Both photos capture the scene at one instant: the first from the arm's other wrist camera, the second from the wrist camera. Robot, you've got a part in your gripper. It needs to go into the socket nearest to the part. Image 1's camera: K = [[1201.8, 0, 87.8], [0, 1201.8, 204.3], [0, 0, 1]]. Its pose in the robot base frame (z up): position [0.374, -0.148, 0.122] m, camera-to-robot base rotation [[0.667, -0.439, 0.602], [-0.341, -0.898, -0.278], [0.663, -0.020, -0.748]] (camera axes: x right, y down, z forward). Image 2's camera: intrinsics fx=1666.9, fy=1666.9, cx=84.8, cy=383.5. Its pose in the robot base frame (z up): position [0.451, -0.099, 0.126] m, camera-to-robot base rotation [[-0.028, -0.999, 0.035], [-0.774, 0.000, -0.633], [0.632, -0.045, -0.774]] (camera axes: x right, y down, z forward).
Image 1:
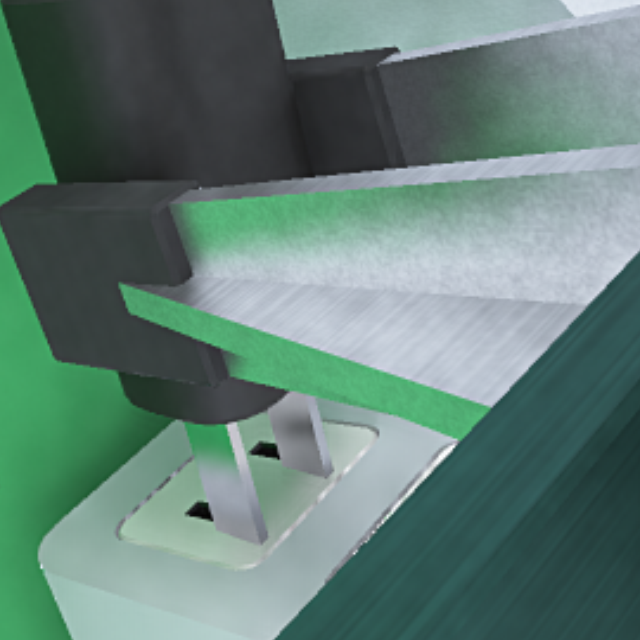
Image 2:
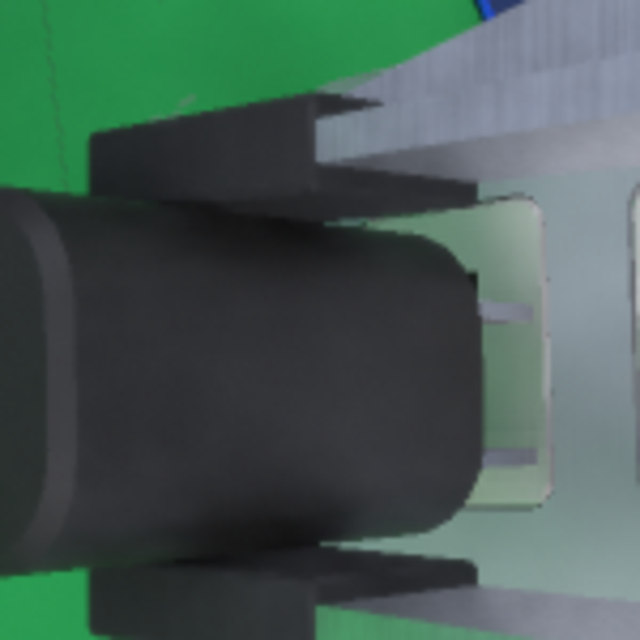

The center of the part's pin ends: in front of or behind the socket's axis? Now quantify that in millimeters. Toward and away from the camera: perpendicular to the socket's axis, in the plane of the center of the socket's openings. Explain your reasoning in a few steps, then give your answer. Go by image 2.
Image 2: tip at (506, 385), socket at (446, 356)
Image 1: tip at (276, 503), socket at (247, 481)
Let g be the gap along the axis, d the offset away from image 2's camera, and s the offset downward in image 2
s ≈ 2.6 mm
In image 2 it looks -5.3 mm out along the axis: 0.62 g + 0.78 d - 0.01 s = -5.3
In image 1 it looks -3.3 mm out along the axis: 0.86 g + 0.4 d - 0.32 s = -3.3
Solving: g = 0.4 mm, d = -7.1 mm
So: 7.1 mm in front
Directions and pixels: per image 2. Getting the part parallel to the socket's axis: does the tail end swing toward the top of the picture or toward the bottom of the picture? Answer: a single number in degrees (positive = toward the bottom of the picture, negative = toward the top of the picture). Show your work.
Tip at (506, 385)
50 mm back along its center line: (116, 383)
If it were straight, that would be at (72, 386)
The difference has a component of 3.9 px toward the top of the picture
At about 14.33 px/mm, that's 3.9 / 14.33 = 0.3 mm
Its tail end leans asin(0.3 / 50) = 0° that way
So: 0
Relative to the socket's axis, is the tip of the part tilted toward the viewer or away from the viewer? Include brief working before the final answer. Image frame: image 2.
Tip at (506, 385)
50 mm back along its center line: (116, 383)
If it were straight, that would be at (72, 386)
The difference has a component of 41.7 px toward the viewer
At about 9.12 px/mm, that's 41.7 / 9.12 = 4.6 mm
Its tail end leans asin(4.6 / 50) = 5° that way, so its tip points away from the viewer
So: away
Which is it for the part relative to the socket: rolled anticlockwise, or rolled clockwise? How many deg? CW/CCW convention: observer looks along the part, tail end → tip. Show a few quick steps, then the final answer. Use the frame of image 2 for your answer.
Across its tip, its midline runs from (504, 306) to (508, 465)
Matched to the socket, that would run from (503, 307) to (508, 465)
So it's rolled about 1° clockwise
So: 1 degree clockwise
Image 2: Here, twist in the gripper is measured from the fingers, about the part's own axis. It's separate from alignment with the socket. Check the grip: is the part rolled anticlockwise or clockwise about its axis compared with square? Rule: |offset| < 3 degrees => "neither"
neither
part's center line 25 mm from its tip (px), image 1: (223, 312)
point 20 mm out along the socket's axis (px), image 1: (194, 336)
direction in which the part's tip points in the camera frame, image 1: [0.28, 0.90, 0.35]
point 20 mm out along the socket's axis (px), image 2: (297, 354)
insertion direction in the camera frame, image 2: [0.77, 0.00, 0.63]
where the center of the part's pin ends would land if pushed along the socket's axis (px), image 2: (508, 385)
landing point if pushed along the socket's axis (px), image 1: (277, 506)
